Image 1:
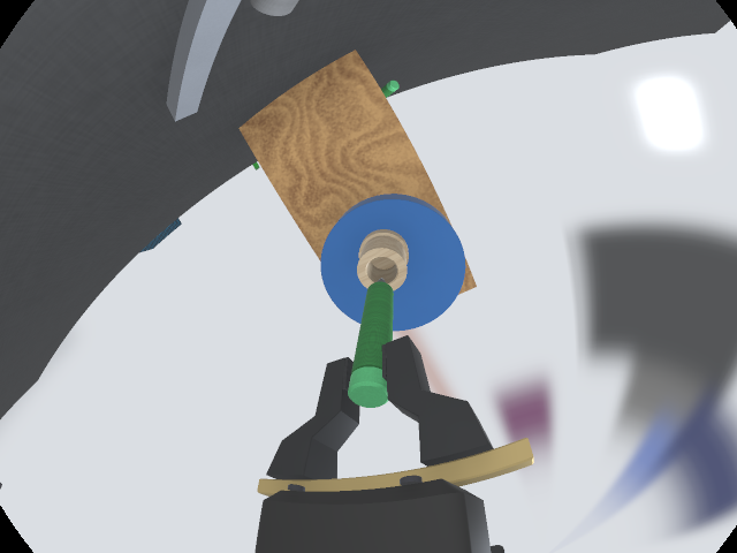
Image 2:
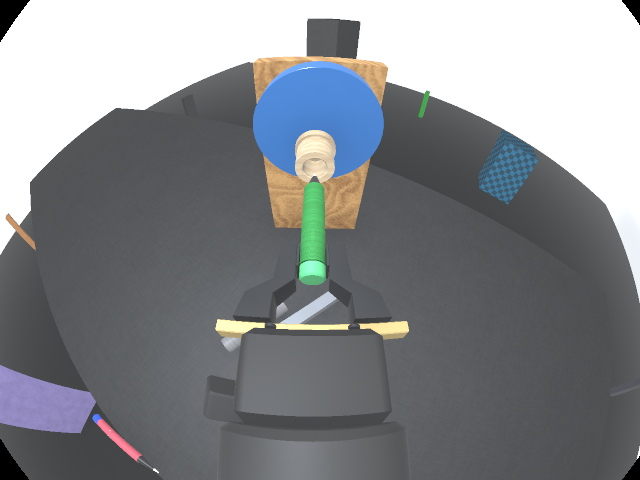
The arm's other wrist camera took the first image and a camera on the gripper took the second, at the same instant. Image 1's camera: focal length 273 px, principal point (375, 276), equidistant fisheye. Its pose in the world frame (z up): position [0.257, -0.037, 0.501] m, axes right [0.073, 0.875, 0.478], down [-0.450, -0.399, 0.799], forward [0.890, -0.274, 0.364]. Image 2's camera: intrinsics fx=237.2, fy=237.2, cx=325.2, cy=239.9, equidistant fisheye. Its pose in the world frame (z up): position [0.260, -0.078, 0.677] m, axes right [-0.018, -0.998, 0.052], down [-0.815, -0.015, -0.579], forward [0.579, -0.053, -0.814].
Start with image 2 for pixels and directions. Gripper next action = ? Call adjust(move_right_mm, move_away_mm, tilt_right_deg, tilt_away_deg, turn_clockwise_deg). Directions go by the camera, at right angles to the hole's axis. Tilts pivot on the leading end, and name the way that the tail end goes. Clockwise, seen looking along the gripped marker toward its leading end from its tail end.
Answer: adjust(0.0, 0.9, 0, 0, 0)
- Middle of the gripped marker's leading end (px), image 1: (381, 278)
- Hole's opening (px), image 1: (381, 271)
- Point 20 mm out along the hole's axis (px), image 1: (380, 286)
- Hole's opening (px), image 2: (314, 168)
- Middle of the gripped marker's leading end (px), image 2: (314, 174)
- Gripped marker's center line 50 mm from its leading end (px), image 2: (313, 225)
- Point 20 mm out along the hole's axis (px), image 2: (314, 185)
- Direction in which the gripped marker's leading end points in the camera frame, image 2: [-0.01, -0.82, 0.58]
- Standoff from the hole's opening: 8.4 mm
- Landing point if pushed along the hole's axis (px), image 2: (314, 167)
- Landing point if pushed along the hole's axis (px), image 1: (382, 272)
